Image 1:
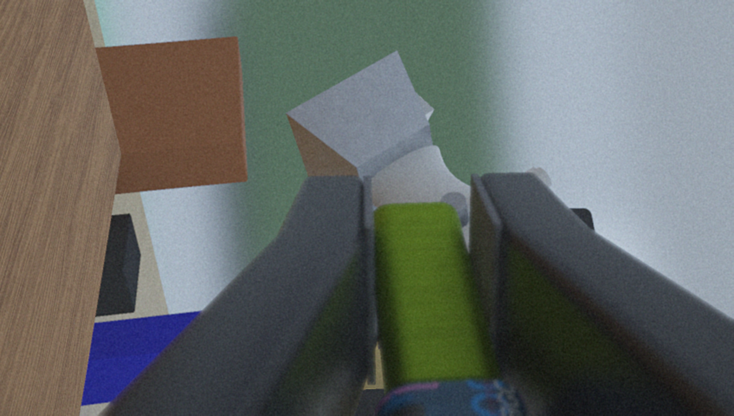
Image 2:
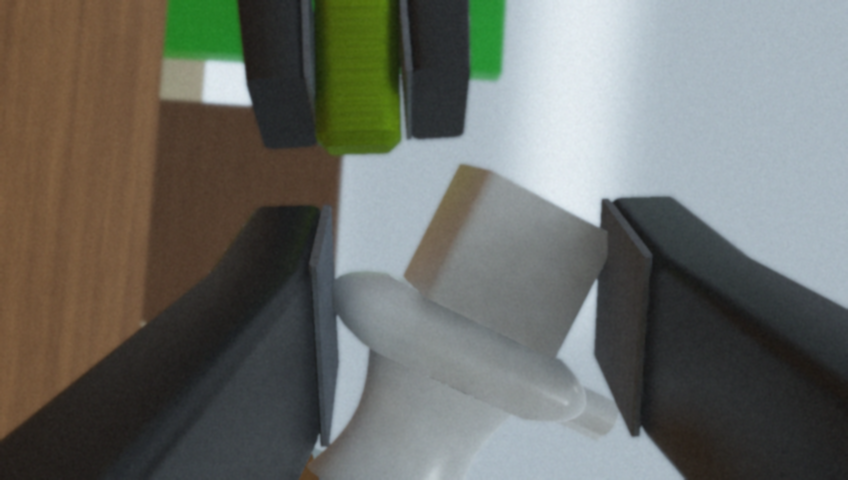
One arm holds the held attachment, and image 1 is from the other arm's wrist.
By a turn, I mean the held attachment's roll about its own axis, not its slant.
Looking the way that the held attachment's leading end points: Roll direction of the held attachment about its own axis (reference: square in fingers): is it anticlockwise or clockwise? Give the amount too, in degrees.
12° clockwise

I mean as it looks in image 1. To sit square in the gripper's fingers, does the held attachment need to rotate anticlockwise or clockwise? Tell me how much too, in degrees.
12° clockwise

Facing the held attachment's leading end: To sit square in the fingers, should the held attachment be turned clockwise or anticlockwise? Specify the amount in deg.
12° clockwise

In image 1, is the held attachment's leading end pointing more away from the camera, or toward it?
Toward

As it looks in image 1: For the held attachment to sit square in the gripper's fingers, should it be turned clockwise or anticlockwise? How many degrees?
12° clockwise
